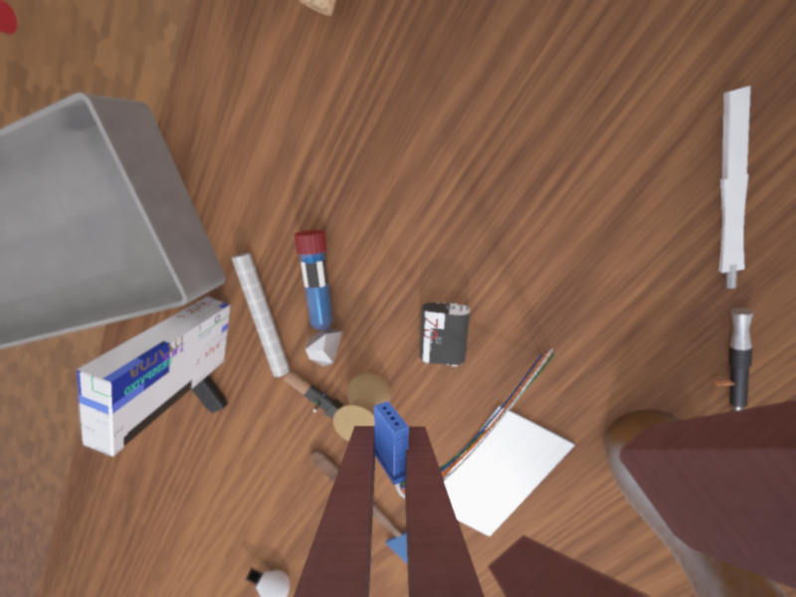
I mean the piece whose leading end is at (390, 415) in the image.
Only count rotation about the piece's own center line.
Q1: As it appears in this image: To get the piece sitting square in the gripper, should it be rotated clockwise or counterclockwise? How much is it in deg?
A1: clockwise, 28°

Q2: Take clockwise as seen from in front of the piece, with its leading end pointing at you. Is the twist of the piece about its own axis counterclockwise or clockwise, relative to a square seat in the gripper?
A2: counterclockwise
